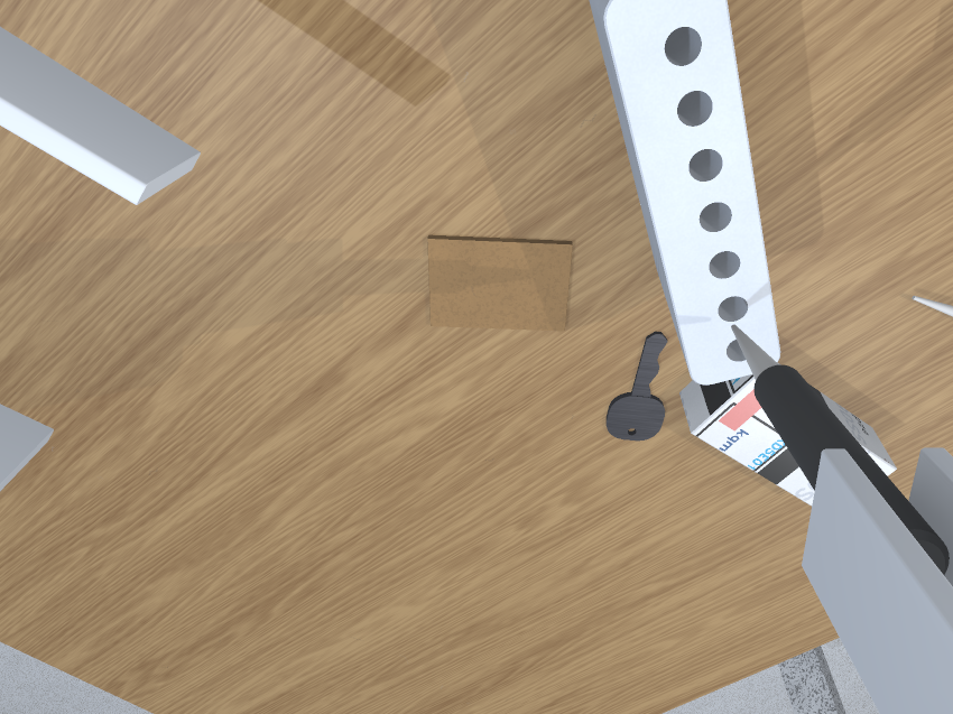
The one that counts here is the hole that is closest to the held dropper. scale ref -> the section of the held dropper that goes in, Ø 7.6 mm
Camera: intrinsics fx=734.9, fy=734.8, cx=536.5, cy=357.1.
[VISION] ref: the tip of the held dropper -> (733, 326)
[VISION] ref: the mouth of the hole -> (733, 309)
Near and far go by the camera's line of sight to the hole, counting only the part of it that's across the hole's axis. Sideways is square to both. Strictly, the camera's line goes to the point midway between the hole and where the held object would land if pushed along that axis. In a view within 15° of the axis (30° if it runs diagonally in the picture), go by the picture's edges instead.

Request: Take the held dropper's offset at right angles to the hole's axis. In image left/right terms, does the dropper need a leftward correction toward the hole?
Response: No
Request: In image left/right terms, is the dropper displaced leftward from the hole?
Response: Yes
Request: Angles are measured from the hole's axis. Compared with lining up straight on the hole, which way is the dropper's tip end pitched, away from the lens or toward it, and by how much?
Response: Away from the lens, 16°
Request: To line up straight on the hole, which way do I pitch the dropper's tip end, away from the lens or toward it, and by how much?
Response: Toward the lens, 16°
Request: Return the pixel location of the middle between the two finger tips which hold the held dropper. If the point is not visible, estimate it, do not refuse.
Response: (870, 509)
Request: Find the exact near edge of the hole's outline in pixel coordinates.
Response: (728, 297)
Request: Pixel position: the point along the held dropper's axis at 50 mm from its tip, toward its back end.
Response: (781, 391)
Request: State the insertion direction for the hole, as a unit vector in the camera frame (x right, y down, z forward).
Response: [-0.02, -0.57, 0.82]
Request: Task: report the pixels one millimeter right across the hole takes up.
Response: 3.5
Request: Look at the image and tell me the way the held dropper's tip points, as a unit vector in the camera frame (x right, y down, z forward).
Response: [0.04, -0.33, 0.94]
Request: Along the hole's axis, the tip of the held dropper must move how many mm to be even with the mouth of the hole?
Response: 8.1 mm
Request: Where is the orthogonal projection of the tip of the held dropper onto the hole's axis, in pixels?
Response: (739, 323)
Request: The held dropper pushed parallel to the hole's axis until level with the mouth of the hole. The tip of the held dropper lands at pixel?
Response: (727, 312)
